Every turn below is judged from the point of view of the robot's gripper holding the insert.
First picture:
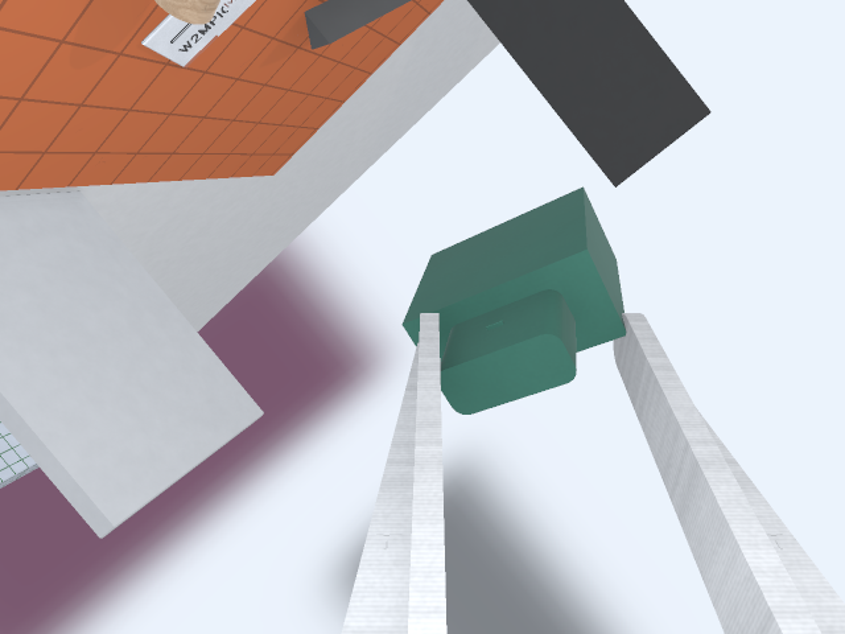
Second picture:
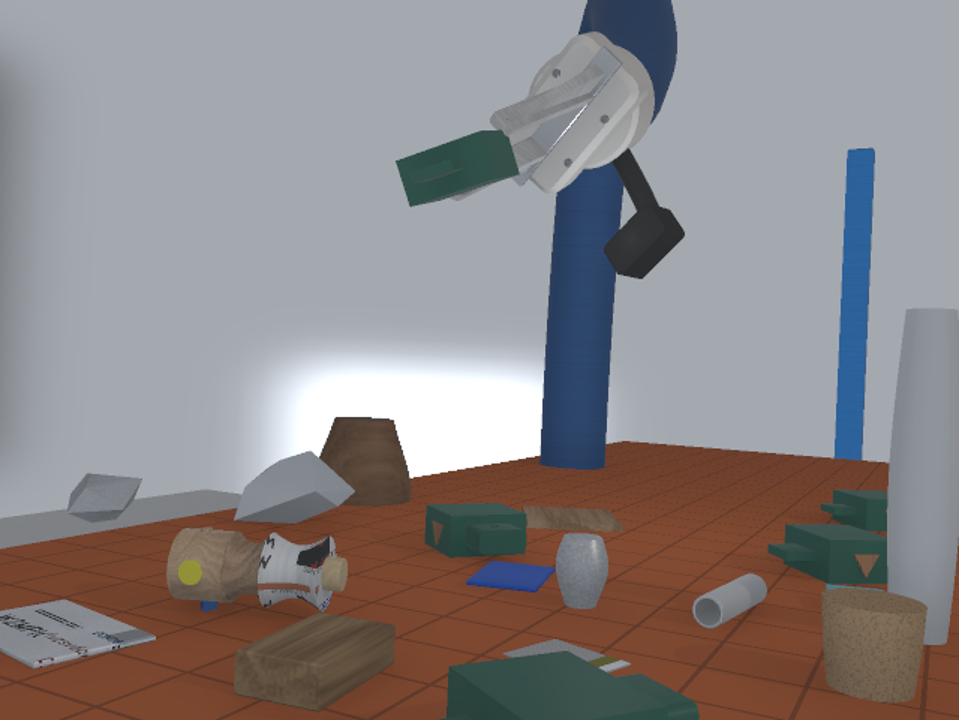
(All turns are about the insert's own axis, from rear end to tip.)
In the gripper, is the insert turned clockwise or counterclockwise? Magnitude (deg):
counterclockwise, 30°

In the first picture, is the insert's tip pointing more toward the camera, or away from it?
away
